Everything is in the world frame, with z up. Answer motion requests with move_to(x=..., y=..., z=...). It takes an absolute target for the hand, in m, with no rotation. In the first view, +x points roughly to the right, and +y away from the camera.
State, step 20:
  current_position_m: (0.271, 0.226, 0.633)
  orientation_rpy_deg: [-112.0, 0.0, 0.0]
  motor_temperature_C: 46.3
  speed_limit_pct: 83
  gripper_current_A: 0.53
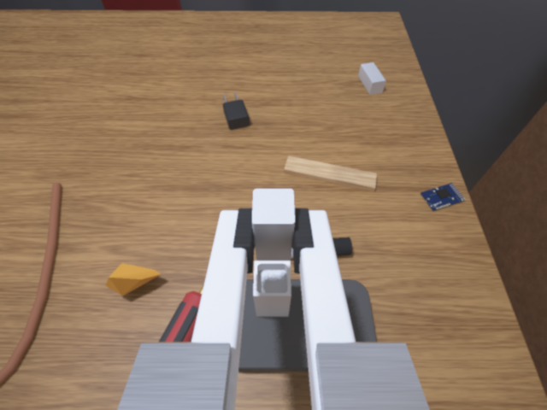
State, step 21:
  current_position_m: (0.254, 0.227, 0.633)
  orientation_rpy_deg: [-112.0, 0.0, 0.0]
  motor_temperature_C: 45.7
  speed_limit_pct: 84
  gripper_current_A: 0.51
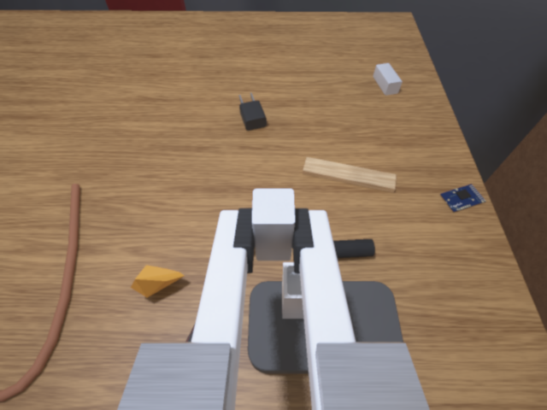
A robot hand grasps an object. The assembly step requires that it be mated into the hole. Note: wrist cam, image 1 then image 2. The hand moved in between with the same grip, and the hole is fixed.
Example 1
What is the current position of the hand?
(0.254, 0.227, 0.633)
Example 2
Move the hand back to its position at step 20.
move_to(x=0.271, y=0.226, z=0.633)
